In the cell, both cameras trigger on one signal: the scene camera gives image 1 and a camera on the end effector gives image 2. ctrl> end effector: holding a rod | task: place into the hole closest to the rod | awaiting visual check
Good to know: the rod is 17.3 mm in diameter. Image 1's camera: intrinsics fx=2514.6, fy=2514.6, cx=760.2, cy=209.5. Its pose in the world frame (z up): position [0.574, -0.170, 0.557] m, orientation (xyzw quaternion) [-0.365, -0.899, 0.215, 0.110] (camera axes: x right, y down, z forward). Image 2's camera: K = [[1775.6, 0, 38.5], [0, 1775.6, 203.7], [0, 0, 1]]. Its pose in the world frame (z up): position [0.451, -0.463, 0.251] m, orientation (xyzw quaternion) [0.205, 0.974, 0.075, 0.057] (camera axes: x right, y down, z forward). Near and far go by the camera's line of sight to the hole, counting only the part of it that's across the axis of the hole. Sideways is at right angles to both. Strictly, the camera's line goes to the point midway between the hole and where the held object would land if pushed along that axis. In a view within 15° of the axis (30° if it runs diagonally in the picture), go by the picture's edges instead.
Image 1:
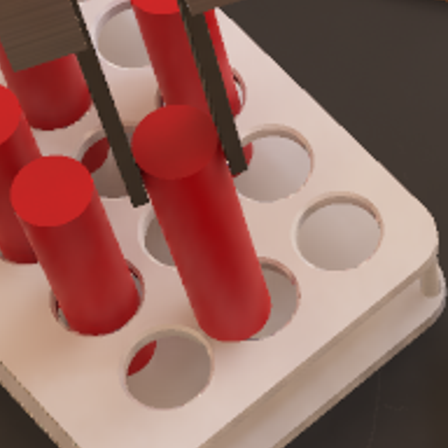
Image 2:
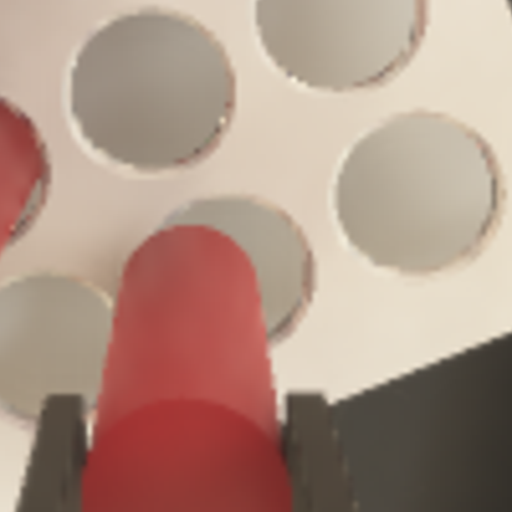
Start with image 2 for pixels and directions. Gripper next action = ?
Shift the rod 5 mm to the right and 2 mm toward the top of the picture. Then guide it straight in.
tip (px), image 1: (233, 308)
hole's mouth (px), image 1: (253, 298)
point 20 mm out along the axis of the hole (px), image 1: (240, 259)
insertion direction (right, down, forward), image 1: [-0.04, 0.47, 0.88]
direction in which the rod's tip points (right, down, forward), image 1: [-0.03, 0.47, 0.88]
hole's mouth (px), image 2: (228, 276)
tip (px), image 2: (189, 292)
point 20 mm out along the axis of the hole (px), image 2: (232, 313)
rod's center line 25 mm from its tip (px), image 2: (188, 341)
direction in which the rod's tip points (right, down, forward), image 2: [0.09, -0.17, 0.98]
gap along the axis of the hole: 2 mm
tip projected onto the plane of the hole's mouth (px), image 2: (189, 289)
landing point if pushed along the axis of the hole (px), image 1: (234, 311)
